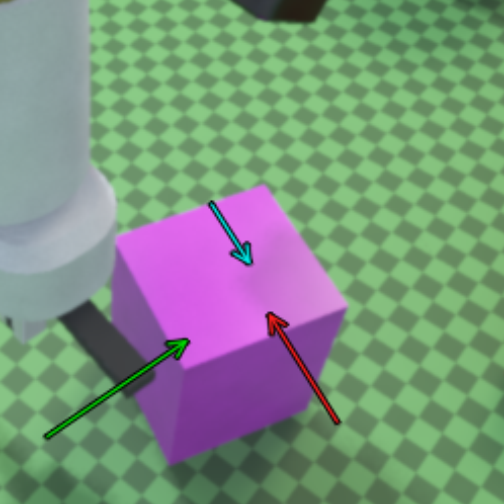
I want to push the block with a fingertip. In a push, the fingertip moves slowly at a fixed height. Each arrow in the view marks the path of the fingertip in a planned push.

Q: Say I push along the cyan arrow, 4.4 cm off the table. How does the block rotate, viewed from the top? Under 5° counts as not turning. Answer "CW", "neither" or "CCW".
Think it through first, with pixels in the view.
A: The push goes from (211, 204) to (248, 262).
In the view, it goes mostly down.
The center of mass is at (215, 328). Projected to the push's height, it's at (217, 321).
The push's line passes right of the center of mass.
Pushing down, right of the center of mass, turns it clockwise.
Answer: CW
